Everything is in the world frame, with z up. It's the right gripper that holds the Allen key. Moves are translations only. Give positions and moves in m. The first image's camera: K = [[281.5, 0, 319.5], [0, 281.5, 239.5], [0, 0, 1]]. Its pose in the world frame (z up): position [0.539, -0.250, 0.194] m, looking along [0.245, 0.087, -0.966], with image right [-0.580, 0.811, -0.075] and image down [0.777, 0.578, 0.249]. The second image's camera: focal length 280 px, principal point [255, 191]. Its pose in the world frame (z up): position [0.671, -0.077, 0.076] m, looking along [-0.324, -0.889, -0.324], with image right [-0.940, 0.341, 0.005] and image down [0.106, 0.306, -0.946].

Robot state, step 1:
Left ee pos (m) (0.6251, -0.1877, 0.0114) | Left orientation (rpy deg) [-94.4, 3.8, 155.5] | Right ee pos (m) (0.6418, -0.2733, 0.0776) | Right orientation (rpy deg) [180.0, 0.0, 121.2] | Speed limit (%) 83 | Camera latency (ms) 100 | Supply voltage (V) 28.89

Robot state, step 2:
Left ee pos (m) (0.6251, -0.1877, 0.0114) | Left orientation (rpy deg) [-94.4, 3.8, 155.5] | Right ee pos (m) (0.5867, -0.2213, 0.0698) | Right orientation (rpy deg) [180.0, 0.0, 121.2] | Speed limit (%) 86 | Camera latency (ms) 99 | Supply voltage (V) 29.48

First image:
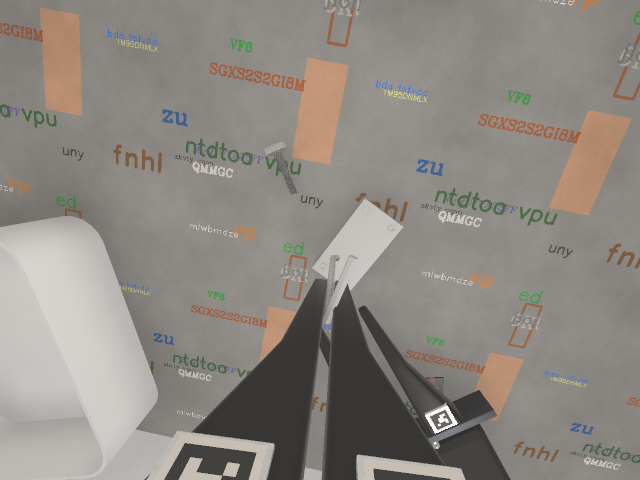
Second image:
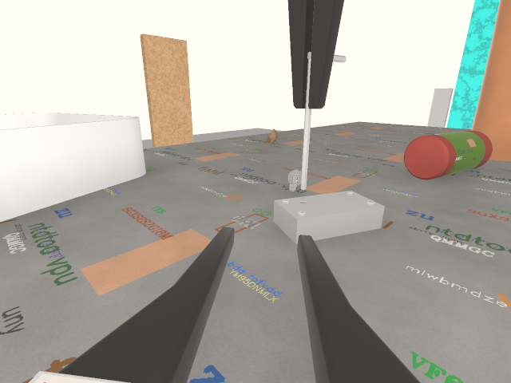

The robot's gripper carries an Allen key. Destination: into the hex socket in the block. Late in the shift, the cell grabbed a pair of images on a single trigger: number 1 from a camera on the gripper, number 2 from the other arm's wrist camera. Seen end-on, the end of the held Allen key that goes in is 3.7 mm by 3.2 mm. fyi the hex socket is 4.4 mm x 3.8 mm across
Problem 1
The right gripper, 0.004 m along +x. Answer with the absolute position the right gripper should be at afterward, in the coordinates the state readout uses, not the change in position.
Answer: (0.5907, -0.2213, 0.0698)
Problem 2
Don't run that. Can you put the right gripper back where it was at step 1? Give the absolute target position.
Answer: (0.6418, -0.2733, 0.0776)
